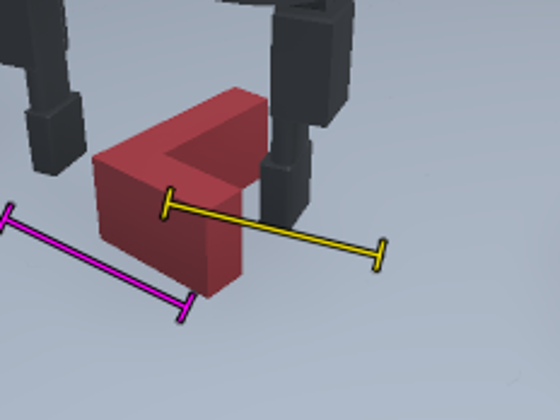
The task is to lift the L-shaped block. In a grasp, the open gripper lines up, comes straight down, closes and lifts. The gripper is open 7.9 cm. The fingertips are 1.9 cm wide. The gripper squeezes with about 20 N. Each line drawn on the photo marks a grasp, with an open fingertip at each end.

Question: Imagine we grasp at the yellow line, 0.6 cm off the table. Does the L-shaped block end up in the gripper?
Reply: No
